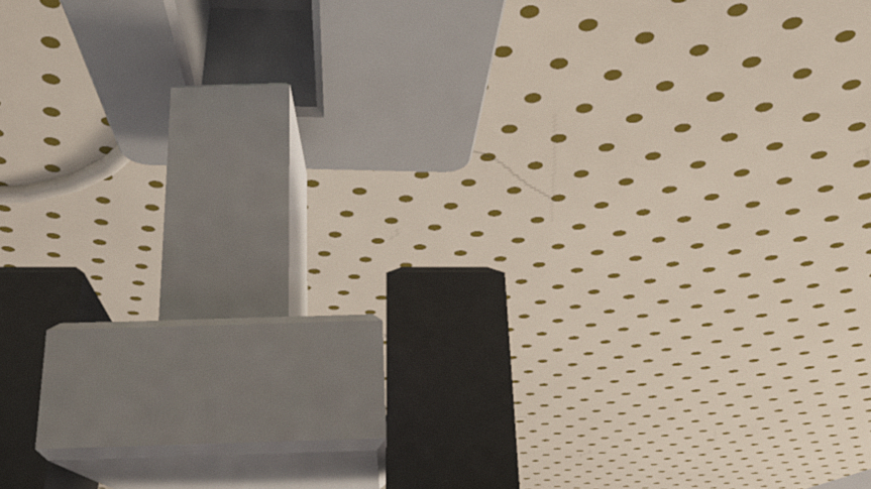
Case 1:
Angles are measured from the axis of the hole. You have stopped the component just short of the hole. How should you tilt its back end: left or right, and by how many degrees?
Left, 3°
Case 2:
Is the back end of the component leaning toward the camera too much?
No
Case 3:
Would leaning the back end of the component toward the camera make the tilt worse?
No
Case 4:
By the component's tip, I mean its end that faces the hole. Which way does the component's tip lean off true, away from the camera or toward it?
Toward
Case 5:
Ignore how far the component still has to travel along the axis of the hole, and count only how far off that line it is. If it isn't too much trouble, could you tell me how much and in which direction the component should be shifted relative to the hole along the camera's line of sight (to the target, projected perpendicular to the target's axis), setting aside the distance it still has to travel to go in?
10.1 mm toward the camera
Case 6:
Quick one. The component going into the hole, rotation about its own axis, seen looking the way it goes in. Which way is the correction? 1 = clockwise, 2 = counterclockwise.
1
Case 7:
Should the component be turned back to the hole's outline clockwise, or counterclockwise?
clockwise
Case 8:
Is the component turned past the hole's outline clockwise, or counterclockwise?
counterclockwise
